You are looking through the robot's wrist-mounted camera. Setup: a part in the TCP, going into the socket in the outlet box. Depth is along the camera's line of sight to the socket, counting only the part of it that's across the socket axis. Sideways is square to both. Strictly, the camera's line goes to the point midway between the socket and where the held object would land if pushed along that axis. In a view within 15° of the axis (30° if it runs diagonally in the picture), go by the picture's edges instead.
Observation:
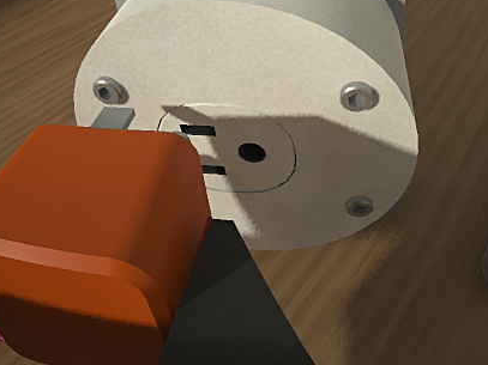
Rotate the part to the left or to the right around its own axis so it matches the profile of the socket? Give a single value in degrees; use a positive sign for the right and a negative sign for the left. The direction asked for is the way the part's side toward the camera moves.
-1
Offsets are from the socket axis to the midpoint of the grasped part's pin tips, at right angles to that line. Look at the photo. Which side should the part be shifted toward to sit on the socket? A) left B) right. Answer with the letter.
B
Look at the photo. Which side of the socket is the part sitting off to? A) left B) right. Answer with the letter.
A
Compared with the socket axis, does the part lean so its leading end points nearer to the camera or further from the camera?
further
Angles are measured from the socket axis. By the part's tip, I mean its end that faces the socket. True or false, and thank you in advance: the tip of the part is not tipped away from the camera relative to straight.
False
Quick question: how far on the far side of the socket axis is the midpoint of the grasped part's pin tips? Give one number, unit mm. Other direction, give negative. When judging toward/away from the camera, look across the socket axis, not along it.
-7
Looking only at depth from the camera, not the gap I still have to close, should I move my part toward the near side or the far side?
Toward the far side.
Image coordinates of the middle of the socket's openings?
(225, 151)
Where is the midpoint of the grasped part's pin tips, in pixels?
(150, 138)
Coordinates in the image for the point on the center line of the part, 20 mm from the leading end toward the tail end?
(120, 202)
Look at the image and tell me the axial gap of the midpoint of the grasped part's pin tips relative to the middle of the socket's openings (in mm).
10
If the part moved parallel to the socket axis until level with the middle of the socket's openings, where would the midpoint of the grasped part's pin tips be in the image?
(165, 106)
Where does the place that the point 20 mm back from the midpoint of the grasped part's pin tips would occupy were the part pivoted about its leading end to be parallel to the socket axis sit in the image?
(118, 217)
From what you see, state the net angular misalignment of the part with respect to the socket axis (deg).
12
